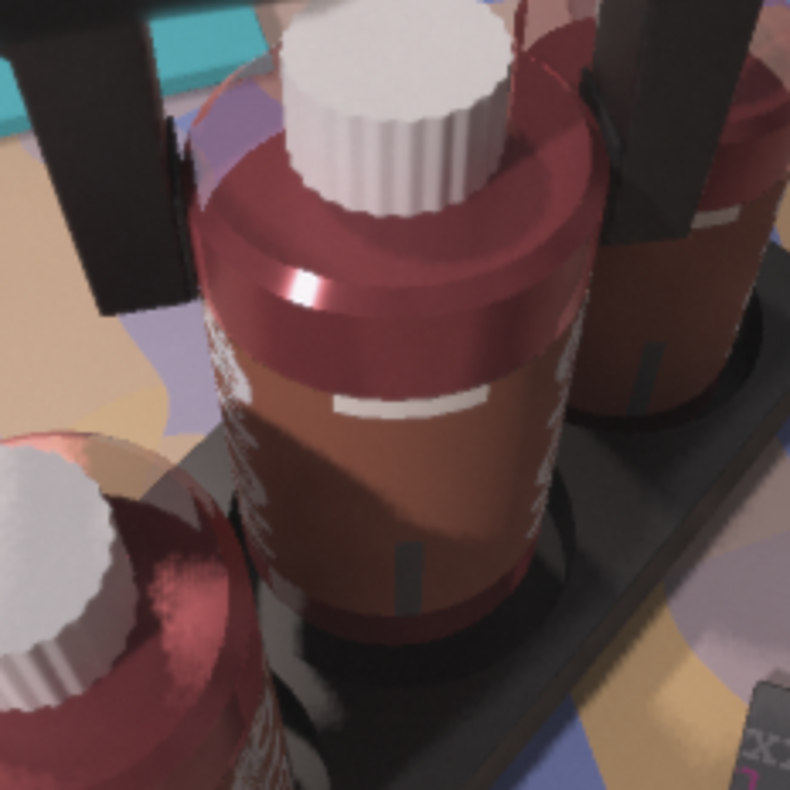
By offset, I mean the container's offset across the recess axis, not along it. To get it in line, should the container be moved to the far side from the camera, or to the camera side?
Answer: To the far side from the camera, 2.0 mm.

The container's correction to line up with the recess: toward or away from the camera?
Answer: Away

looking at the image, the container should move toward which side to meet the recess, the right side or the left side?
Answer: the right side

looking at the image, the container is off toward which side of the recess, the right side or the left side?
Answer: the left side
